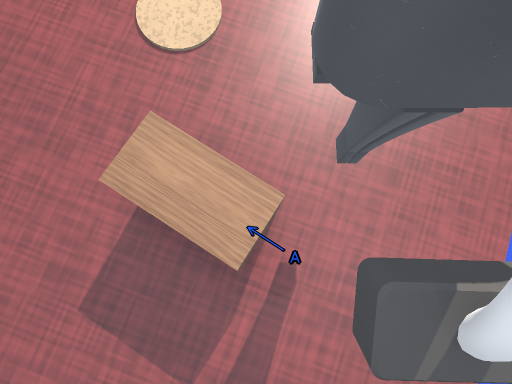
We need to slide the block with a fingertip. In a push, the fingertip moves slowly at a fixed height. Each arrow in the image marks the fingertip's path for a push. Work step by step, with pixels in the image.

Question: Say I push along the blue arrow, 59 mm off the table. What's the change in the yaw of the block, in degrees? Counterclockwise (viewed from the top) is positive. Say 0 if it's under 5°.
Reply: Center of mass: (201, 198)
Path: (283, 250) to (248, 227)
The line of the push goes through the center of mass.
That leaves almost no lever to turn it.
Answer: 0
